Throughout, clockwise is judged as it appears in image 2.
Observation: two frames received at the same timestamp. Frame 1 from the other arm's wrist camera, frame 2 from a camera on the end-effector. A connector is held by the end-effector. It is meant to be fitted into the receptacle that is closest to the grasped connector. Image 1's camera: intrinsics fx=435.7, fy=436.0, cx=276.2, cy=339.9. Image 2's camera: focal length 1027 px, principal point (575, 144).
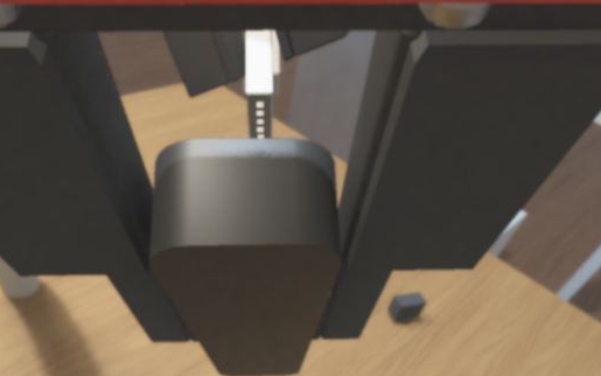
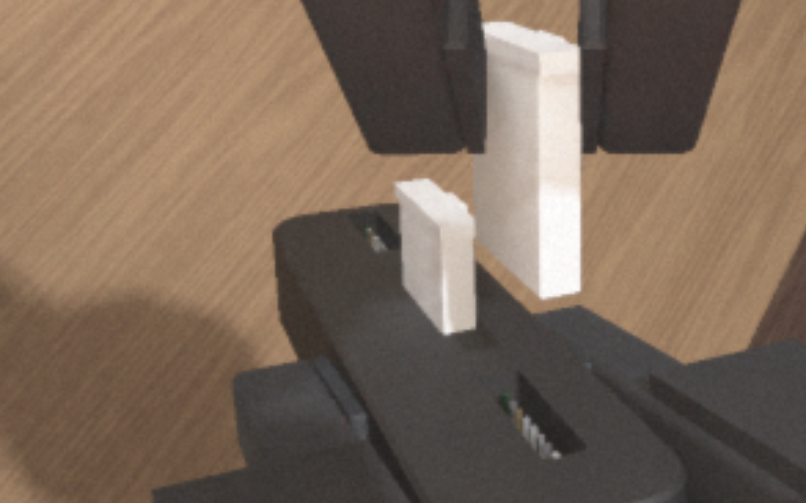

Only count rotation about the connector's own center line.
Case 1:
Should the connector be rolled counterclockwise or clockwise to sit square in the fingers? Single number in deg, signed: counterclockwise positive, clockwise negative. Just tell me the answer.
-24.7
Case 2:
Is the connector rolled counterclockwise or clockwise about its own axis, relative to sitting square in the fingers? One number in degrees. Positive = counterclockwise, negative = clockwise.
+24.7
